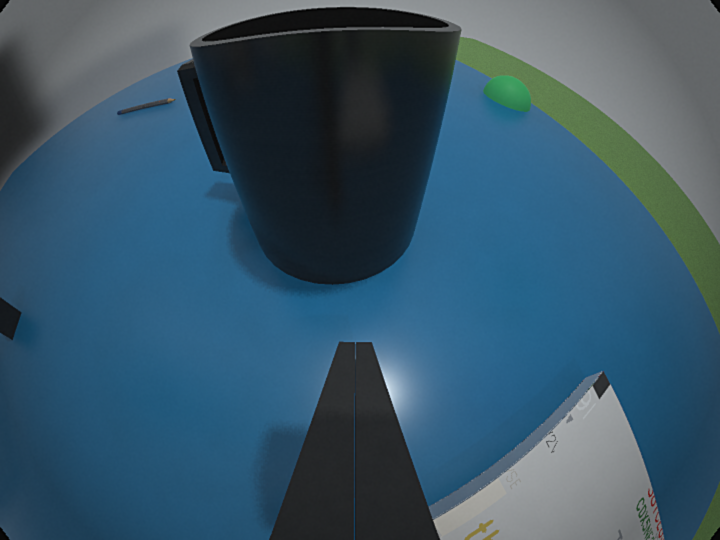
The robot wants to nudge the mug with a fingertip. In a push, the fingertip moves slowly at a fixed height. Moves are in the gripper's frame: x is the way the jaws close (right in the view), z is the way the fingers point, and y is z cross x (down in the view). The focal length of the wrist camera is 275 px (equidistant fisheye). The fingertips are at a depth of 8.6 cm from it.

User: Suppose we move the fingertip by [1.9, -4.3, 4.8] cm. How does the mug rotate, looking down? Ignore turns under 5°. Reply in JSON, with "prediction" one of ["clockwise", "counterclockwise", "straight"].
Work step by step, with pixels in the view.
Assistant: The push goes from [355, 355] to [399, 210].
In the view, it goes mostly up.
The center of mass is at [317, 145]. Projected to the push's height, it's at [321, 192].
The push's line passes right of the center of mass.
Pushing up, right of the center of mass, turns it counterclockwise.
Answer: {"prediction": "counterclockwise"}

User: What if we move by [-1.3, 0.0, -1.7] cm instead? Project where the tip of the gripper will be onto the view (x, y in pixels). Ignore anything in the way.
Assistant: [307, 389]

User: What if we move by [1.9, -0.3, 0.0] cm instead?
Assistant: [414, 349]

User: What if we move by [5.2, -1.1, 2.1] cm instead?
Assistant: [482, 300]
